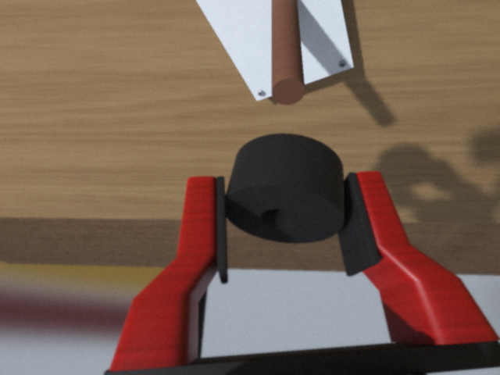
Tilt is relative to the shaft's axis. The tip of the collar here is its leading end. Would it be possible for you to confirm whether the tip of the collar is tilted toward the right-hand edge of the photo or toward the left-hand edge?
It is tilted toward the right-hand edge.
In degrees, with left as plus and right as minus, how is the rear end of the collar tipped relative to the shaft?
+7°
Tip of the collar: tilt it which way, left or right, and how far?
7° to the left
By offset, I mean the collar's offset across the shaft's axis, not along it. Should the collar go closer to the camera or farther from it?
Closer
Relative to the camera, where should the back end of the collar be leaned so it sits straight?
Away from the camera
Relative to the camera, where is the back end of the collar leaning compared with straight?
Toward the camera
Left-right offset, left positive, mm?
1.4 mm
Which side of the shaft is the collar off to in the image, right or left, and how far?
Left, 1.4 mm
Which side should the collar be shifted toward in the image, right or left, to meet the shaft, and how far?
Right, 1.4 mm
